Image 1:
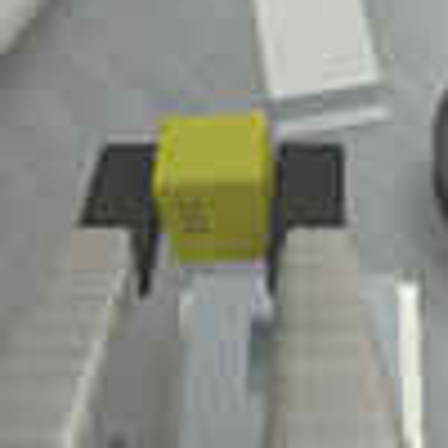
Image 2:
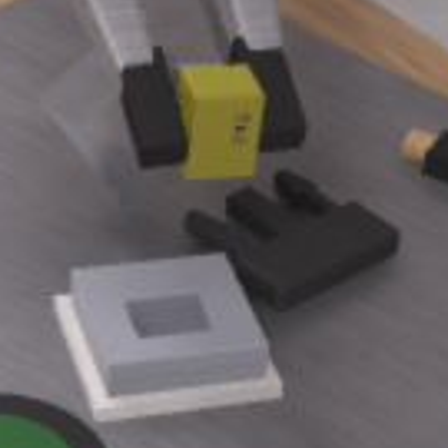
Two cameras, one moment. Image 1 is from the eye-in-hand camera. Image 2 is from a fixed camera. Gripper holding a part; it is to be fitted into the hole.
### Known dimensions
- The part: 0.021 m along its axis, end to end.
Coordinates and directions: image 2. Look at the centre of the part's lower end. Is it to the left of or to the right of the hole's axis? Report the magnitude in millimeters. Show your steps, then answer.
Bottom at x=211, y=164, hole at x=169, y=313
Gap along the axis ≈ 38.9 mm
Pushed straight in, it lands at x=199, y=309
Its miss has a component of 30.4 px right
Scale that way ≈ 4.45 px/mm
Offset = 30.4 / 4.45 = 6.8 mm
=> 6.8 mm right

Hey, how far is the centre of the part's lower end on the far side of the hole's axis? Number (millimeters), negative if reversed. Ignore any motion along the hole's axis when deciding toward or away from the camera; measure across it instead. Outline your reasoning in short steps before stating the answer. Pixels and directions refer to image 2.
Image 2: bottom at x=211, y=164, hole at x=169, y=313
Image 1: bottom at x=230, y=230, hole at x=296, y=354
Let g be the gap along the axis, d the offset away from image 2's camera, and s the offset to the right in image 2
s ≈ 6.8 mm
In image 2 it looks 32.1 mm out along the axis: 0.79 g + 0.61 d - 0.01 s = 32.1
In image 1 it looks 18.9 mm out along the axis: 0.46 g - 0.79 d + 0.41 s = 18.9
Solving: g = 39.0 mm, d = 2.3 mm
=> +2.3

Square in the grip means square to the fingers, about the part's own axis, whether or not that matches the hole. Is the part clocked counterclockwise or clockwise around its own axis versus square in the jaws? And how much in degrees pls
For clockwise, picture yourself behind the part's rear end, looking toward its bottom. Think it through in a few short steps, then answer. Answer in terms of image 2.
Across its bottom, its midline runs from x=181, y=166 to x=241, y=162
Square in the fingers, that would run from x=181, y=166 to x=241, y=162
So it's rolled about 0°
=> 0°

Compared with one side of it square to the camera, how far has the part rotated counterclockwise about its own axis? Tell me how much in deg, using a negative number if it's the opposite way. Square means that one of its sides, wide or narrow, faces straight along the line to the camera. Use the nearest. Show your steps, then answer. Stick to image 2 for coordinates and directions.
Across its bottom, its midline runs from x=181, y=166 to x=241, y=162
Square to the camera, that would run from x=180, y=160 to x=242, y=169
So it's rolled about 20° counterclockwise
=> +20
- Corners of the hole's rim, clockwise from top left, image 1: x=248, y=317, x=347, y=315, x=347, y=393, x=244, y=395
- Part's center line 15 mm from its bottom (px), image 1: x=214, y=171
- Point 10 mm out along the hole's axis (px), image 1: x=292, y=325
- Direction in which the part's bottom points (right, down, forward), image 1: [0.09, 0.72, 0.69]
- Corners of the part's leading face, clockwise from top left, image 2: x=175, y=153, x=234, y=149, x=248, y=176, x=187, y=180
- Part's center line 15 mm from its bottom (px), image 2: x=219, y=104
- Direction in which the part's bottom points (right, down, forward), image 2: [-0.14, 0.73, 0.67]
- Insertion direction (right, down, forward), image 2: [-0.10, 0.73, 0.67]
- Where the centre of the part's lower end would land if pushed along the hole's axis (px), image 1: x=254, y=355
